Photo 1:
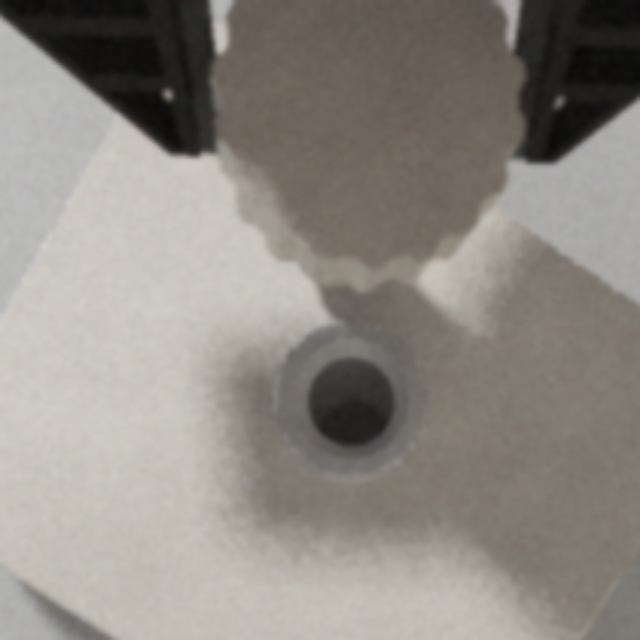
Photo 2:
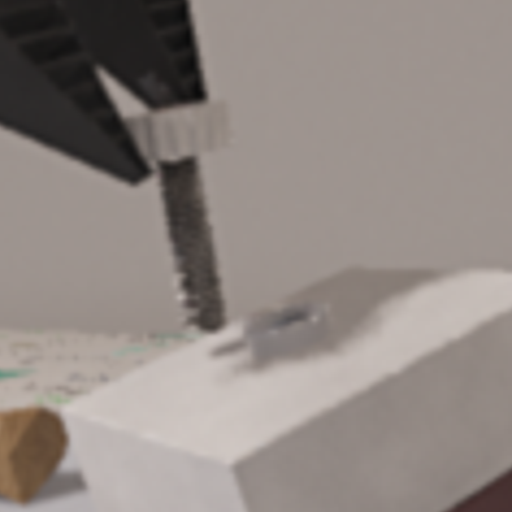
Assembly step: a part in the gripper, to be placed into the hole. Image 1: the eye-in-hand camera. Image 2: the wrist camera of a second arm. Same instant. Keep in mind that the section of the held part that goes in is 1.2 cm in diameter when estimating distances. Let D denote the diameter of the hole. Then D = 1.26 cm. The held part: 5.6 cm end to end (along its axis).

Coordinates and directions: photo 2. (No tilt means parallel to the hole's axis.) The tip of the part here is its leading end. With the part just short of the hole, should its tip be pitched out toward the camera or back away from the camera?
Back away from the camera
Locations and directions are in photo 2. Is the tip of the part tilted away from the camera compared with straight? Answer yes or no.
no
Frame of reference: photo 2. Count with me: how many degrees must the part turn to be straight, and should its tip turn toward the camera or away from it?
2 degrees, away from the camera.
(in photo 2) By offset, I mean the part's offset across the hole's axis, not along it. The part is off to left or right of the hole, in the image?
Left
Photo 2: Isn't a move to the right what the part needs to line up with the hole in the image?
Yes
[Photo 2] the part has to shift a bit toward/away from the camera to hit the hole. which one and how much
toward, 8 mm
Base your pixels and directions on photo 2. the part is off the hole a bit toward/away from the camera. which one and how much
away, 8 mm
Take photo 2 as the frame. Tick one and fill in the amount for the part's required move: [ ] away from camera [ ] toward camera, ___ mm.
Toward camera, 8 mm
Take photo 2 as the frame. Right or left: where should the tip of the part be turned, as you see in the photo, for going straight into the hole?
right
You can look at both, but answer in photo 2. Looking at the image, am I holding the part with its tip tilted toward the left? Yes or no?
Yes
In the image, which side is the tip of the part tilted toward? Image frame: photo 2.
Left
